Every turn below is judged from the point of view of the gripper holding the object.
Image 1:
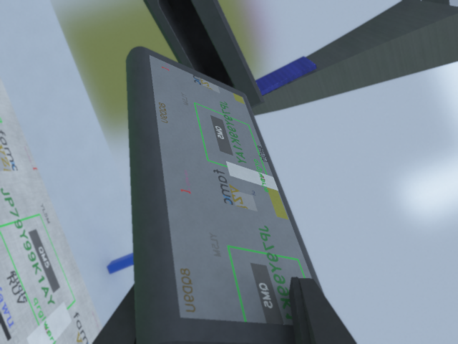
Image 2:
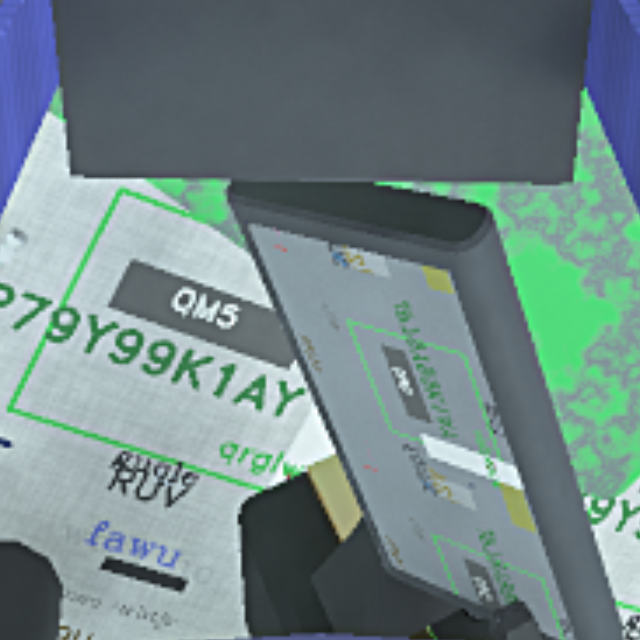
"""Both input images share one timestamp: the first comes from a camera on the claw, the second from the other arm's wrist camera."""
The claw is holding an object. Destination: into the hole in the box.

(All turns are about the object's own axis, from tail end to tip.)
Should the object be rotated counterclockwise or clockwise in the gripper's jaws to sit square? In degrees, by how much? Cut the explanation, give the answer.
Counterclockwise, 33°
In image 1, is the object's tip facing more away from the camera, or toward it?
Away
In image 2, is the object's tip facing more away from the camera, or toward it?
Toward
